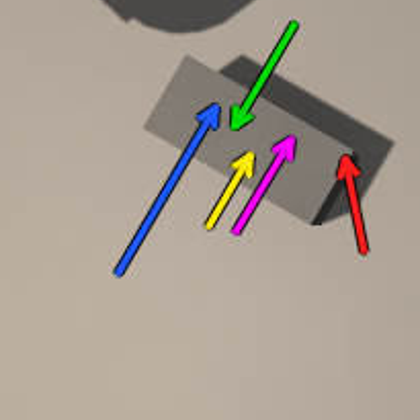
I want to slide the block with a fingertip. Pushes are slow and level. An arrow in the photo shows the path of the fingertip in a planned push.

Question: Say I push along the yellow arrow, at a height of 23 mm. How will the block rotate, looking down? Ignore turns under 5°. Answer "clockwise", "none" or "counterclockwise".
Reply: none
